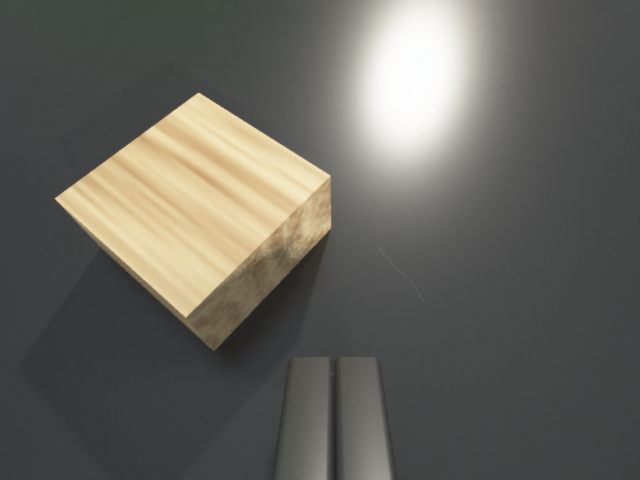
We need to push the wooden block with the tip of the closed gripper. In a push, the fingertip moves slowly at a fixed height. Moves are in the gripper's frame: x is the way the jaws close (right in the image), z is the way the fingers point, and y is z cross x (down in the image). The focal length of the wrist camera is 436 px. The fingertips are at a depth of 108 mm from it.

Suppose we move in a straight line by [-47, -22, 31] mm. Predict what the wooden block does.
It slides, and turns clockwise by about 45° (seen from above).
